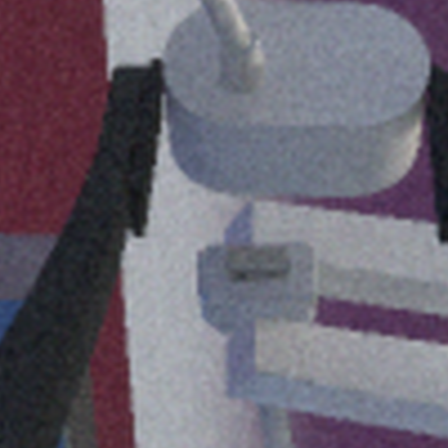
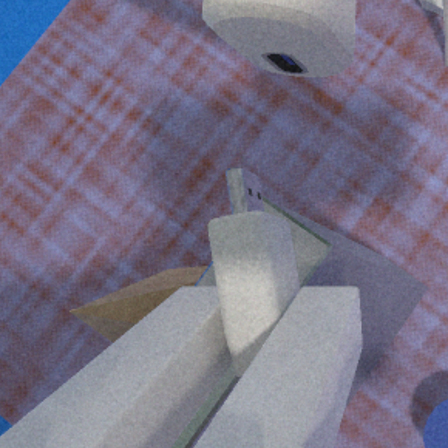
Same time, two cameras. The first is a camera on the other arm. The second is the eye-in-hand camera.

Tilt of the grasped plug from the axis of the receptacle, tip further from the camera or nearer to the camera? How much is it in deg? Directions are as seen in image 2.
Further, 5.4°

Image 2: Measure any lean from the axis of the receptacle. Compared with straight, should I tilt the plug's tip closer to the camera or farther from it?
Closer to the camera.
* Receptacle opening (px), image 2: (285, 63)

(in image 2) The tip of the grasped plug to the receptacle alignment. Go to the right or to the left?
Right
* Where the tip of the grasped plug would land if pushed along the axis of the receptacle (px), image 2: (248, 59)
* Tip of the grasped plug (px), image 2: (242, 172)
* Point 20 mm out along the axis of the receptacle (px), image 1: (242, 236)
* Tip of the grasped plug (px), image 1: (256, 257)
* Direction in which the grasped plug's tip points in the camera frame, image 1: [0.00, -0.37, -0.93]
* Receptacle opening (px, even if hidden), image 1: (241, 152)
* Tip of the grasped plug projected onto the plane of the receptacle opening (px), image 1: (256, 189)

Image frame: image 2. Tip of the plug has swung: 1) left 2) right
1

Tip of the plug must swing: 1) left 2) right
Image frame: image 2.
2
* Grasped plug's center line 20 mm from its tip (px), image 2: (265, 312)
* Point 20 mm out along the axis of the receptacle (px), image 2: (278, 199)

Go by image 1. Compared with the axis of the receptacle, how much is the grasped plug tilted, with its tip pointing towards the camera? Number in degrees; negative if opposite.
12.9

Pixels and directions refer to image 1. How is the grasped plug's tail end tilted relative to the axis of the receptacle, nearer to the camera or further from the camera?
Further
